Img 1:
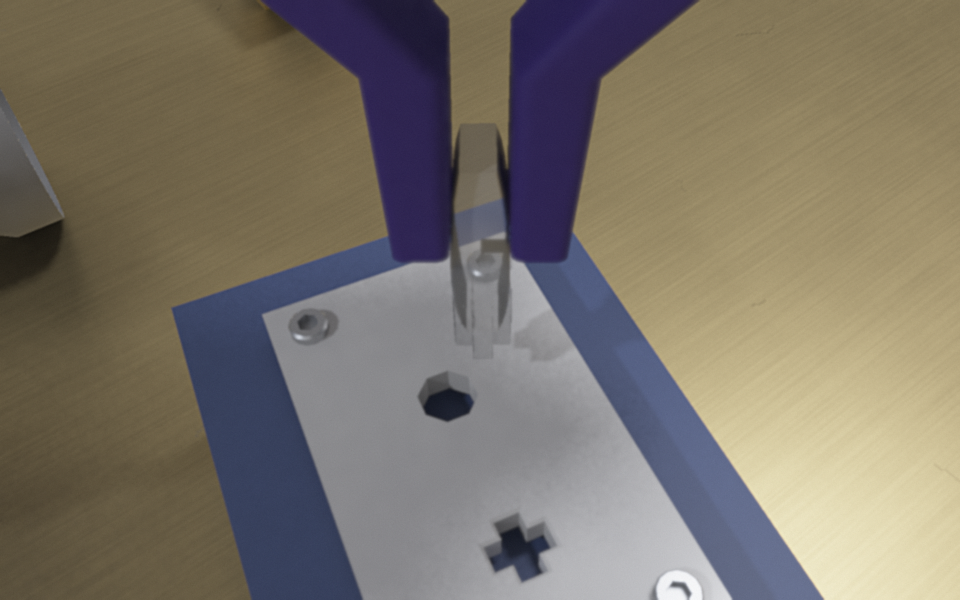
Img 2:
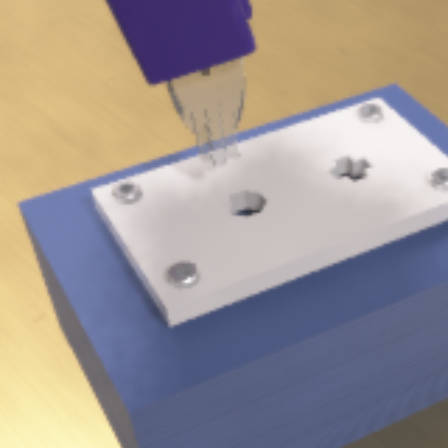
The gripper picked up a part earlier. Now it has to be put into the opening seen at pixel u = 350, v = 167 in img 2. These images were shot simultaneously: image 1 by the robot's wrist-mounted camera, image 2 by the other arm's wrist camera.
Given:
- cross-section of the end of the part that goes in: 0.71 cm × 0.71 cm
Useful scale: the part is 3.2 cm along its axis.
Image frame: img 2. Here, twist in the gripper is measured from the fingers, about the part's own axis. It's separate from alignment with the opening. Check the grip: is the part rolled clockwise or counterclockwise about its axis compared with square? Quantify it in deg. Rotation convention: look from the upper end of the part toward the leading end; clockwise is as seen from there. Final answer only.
0 degrees

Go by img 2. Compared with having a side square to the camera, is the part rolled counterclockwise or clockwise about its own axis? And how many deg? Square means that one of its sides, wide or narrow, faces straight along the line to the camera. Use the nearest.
Unclear from this view: probably between 31 degrees clockwise and 0 degrees. I'd look again from closer, or from another side.

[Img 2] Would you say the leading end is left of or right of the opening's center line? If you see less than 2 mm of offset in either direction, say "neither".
left

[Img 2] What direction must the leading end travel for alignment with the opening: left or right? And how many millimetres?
right, 25 mm

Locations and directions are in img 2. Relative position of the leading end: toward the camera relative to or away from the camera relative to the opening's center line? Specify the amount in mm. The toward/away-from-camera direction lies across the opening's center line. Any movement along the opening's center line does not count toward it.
toward, 5 mm

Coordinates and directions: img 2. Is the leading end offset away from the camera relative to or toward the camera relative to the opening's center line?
toward

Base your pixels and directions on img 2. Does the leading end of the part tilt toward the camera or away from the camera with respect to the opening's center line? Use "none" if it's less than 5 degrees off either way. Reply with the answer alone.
none

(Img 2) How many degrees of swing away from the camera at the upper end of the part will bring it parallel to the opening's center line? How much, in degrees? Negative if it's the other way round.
0

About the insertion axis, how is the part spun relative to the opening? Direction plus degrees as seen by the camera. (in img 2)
CW 23°
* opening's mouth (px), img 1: (520, 545)
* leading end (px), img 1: (483, 337)
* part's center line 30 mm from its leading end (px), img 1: (478, 159)
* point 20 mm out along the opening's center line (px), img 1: (521, 464)
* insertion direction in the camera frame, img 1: [0.03, 0.62, 0.78]
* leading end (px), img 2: (219, 155)
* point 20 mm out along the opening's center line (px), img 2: (349, 74)
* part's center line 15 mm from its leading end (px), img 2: (207, 82)
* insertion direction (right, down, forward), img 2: [0.01, 0.69, 0.73]
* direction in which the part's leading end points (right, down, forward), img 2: [0.05, 0.69, 0.72]
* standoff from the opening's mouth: 8 mm
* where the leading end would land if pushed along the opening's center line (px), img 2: (224, 189)
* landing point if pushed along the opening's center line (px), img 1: (484, 370)
